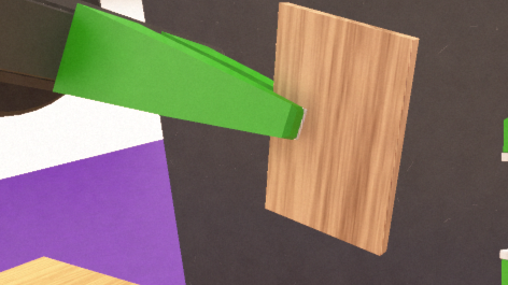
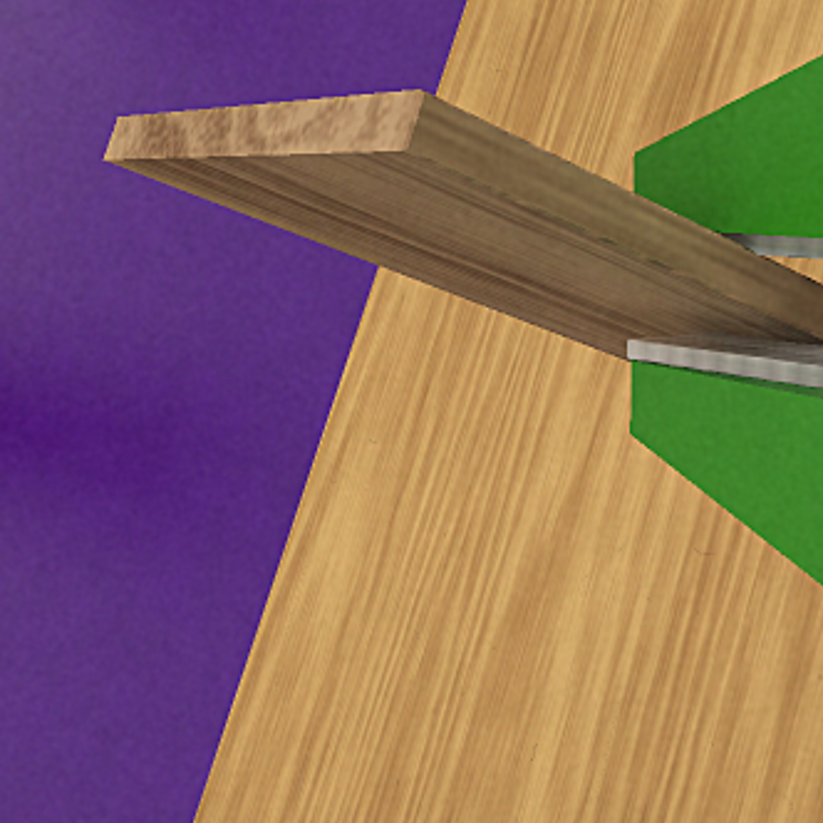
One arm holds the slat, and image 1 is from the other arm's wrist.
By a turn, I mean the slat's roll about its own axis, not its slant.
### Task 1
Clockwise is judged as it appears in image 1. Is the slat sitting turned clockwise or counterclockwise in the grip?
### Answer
Counterclockwise

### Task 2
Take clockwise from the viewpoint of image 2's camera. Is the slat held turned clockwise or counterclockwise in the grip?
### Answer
Clockwise

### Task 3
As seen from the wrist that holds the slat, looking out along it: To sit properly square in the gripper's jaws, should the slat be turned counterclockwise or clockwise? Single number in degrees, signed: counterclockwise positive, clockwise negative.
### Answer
19.5

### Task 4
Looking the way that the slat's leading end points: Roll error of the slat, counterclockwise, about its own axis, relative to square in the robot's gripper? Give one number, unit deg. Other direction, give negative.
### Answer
-19.5
